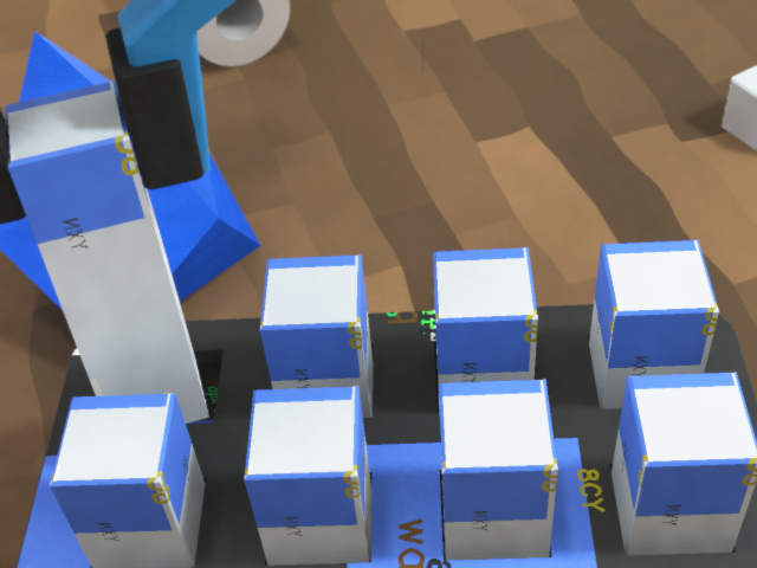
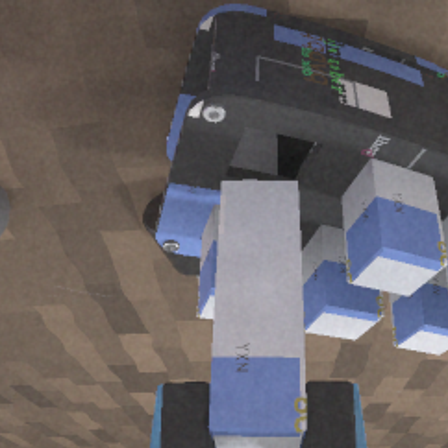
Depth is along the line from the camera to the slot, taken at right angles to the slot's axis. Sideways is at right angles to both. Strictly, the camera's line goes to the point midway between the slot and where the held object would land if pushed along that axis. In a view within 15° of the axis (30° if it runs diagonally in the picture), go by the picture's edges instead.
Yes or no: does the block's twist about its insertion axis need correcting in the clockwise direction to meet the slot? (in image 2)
Yes
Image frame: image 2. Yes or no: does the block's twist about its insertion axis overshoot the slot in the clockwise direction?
No
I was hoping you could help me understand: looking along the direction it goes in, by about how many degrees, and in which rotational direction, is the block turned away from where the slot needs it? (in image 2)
17.1° counterclockwise
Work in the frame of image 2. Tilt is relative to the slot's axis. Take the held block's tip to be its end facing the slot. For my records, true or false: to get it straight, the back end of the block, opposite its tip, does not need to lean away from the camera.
False
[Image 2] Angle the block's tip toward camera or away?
toward
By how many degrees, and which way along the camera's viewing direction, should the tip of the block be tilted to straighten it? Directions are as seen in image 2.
5.0° toward the camera
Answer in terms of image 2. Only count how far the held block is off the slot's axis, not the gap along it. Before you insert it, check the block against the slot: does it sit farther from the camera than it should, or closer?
Farther
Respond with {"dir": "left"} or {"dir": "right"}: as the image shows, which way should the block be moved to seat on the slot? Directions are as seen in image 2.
{"dir": "right"}
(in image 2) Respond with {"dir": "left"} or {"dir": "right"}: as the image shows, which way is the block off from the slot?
{"dir": "left"}
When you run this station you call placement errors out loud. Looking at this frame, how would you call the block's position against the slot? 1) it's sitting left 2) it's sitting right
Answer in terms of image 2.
1
